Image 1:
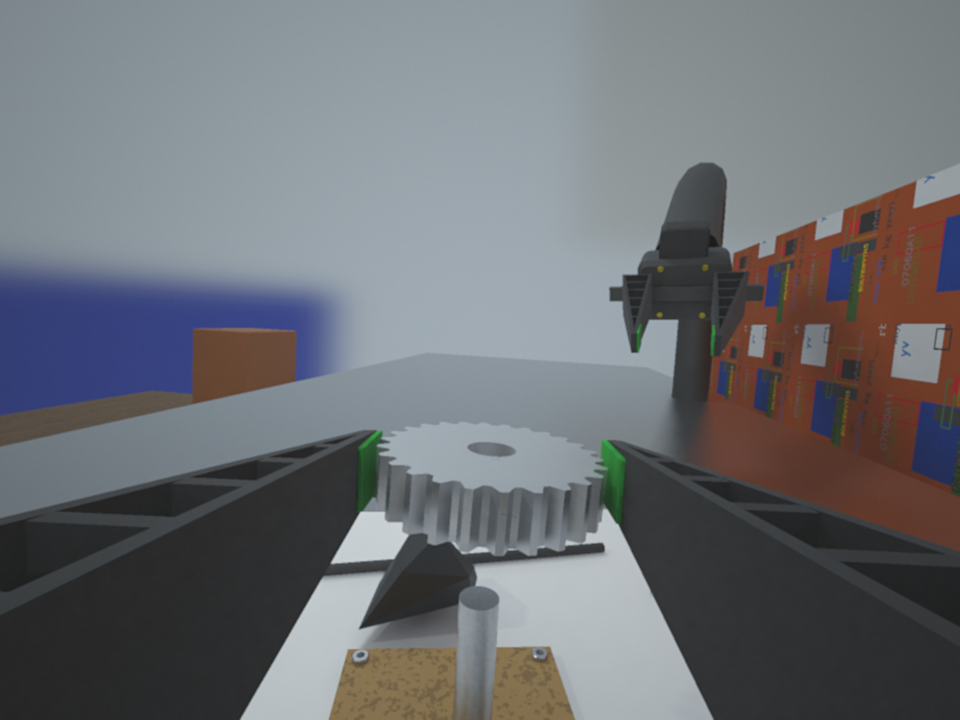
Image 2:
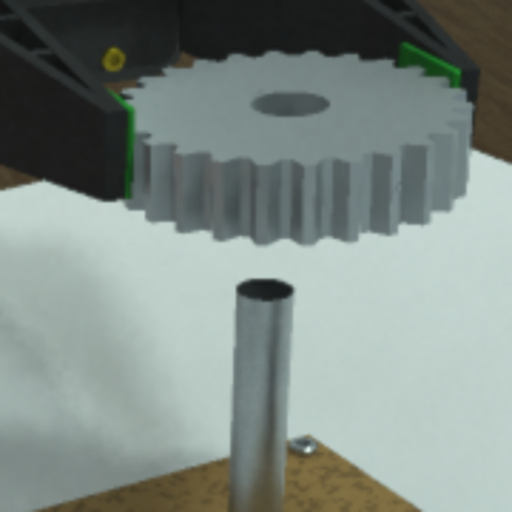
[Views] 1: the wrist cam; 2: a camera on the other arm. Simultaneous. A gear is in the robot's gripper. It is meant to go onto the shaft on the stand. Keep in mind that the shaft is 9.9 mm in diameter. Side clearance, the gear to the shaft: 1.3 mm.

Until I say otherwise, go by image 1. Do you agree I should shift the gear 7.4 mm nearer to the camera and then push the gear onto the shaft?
Yes. It's already straight, so go ahead.
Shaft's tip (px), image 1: (479, 597)
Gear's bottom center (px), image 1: (487, 497)
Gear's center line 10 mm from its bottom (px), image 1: (490, 459)
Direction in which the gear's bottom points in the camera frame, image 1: [-0.09, 0.99, 0.09]
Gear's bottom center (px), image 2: (288, 179)
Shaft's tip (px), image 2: (265, 289)
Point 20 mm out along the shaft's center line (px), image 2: (270, 178)
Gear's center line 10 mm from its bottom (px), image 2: (289, 120)
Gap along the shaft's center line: 22.4 mm
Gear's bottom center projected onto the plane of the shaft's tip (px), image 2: (282, 306)
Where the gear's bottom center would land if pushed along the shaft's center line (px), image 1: (482, 580)
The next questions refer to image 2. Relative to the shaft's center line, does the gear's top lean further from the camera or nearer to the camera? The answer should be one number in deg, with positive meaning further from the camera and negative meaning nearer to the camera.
0
